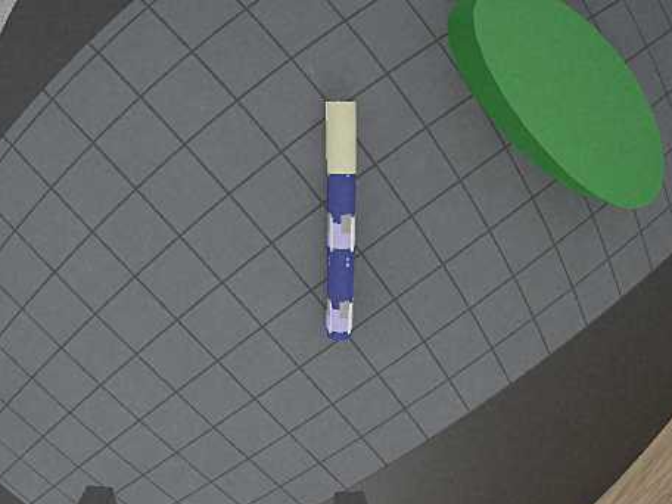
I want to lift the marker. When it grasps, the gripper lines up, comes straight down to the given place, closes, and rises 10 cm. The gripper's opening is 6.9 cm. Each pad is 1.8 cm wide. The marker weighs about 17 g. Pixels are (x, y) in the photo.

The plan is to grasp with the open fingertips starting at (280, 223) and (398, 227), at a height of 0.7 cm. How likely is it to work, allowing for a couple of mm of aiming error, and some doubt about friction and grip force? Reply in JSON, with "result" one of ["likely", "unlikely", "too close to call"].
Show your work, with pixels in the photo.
Way in: clear.
The fingers overlap it by 0.9 cm from their tips.
Width at the pads: 1.6 cm
Once gripped, the pads press on it head-on.
Weight: about 17 g
Center of mass: (341, 223), 0.1 cm horizontally from the middle of where it's gripped
The pads can hold that.
Answer: {"result": "likely"}
